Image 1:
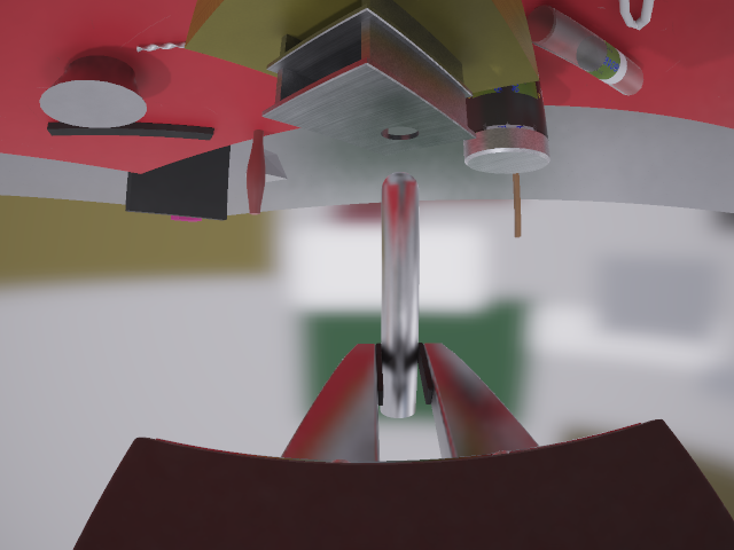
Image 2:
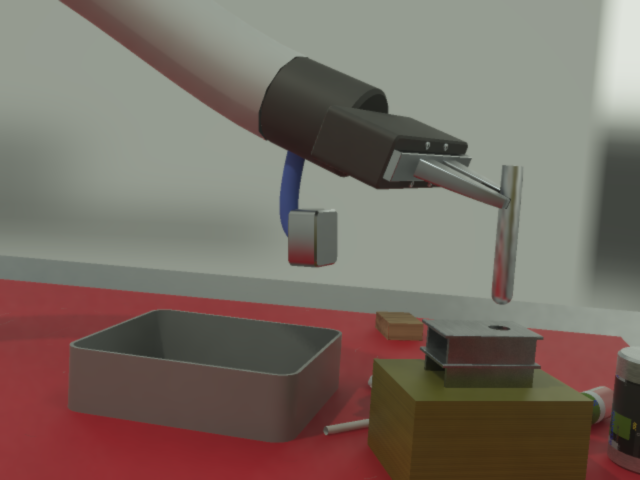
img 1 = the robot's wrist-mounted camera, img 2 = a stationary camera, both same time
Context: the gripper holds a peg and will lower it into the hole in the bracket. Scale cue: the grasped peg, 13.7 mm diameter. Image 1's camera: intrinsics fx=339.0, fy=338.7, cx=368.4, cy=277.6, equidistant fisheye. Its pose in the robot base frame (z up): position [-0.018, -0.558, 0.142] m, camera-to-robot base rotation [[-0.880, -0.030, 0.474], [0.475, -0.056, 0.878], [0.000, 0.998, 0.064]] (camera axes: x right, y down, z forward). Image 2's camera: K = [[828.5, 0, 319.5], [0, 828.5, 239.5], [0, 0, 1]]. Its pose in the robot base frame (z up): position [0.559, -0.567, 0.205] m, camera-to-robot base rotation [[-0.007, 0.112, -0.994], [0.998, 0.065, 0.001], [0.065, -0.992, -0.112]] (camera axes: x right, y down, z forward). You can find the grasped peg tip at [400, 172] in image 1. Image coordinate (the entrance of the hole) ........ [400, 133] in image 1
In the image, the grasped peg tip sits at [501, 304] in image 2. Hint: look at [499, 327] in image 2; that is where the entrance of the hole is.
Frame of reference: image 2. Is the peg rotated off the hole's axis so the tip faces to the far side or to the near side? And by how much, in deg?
0 degrees

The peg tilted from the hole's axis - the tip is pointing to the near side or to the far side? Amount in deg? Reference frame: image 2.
0 degrees

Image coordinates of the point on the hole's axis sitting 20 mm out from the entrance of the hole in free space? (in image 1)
[400, 184]

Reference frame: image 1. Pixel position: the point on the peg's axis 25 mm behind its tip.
[400, 240]

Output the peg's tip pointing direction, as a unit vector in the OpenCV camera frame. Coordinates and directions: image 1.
[0.00, -1.00, -0.06]

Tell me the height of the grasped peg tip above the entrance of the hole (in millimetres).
15.4 mm

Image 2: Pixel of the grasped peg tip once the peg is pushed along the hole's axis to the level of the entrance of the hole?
[499, 327]

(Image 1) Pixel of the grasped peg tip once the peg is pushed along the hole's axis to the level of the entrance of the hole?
[399, 133]
